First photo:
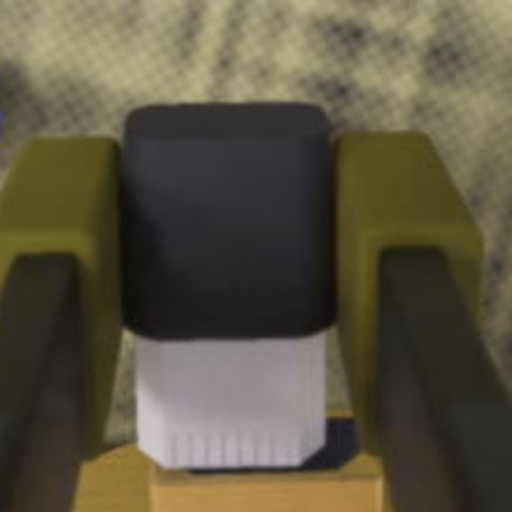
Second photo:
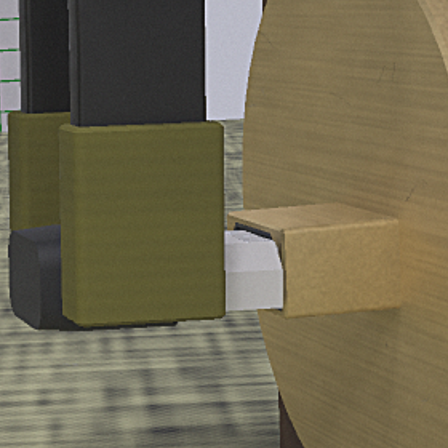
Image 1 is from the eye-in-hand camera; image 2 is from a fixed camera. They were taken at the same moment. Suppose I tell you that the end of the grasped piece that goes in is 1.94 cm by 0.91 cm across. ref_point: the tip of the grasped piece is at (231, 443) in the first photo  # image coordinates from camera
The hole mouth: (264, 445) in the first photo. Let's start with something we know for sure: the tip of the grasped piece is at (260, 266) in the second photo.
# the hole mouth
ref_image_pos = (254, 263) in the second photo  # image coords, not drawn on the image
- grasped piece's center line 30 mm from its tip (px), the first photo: (227, 170)
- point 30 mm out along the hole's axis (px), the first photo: (257, 170)
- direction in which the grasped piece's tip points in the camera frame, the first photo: [0.01, 0.98, 0.20]
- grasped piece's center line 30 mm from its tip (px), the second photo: (60, 277)
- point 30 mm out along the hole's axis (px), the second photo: (57, 281)
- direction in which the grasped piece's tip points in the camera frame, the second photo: [0.99, -0.05, 0.14]
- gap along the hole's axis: 0.4 mm
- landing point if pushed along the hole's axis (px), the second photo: (262, 266)
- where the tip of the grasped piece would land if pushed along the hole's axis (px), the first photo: (231, 447)
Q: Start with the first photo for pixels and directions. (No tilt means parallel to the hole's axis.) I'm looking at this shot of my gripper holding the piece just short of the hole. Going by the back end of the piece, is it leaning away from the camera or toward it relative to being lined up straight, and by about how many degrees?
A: Toward the camera, 1.9°
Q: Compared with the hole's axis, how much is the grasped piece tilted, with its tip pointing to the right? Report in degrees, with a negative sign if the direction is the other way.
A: -0.7
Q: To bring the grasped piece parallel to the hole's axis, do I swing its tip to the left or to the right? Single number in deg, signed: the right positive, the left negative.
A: 0.7
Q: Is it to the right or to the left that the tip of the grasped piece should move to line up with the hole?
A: right
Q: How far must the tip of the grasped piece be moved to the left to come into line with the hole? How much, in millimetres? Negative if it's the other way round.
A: -3.4
